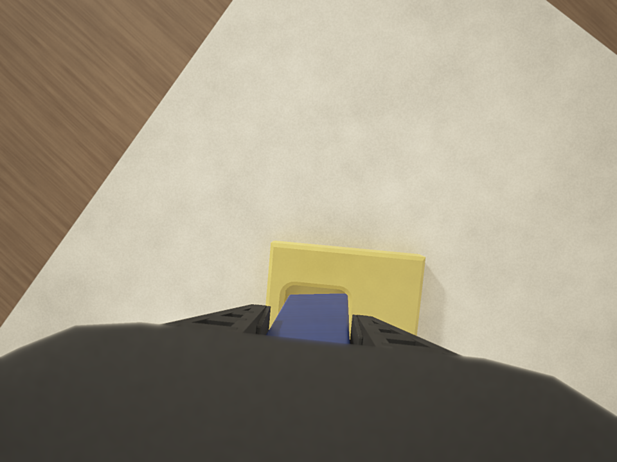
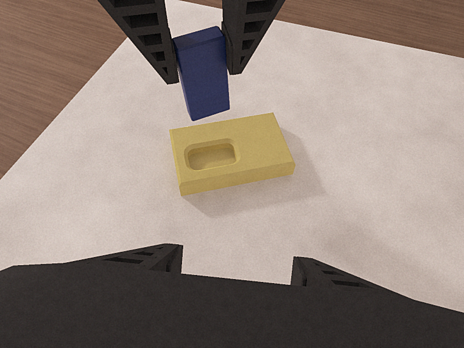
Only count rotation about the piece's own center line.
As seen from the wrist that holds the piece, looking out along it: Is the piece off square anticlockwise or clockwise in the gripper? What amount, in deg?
8 degrees anticlockwise
